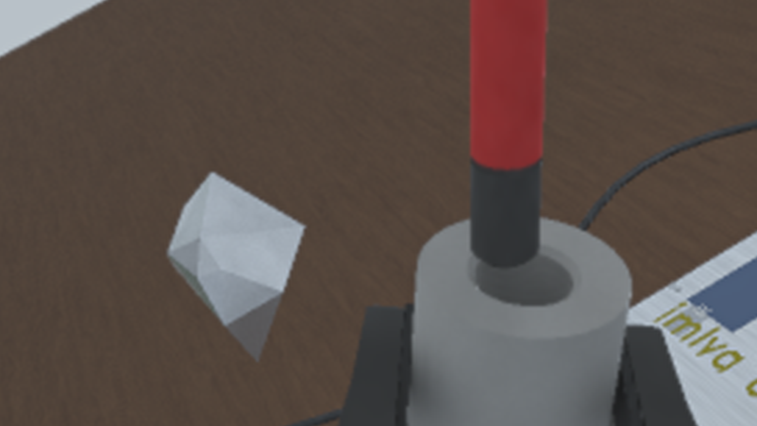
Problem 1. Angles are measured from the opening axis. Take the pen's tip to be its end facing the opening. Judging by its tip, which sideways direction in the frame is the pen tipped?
Right
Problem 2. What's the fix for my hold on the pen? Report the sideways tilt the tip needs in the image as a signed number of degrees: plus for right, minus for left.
-4°
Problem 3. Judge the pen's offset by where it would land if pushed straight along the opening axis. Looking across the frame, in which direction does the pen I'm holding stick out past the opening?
To the left.
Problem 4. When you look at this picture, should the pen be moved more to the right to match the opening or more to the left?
right
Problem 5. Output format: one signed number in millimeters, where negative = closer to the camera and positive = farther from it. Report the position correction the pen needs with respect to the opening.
1.6
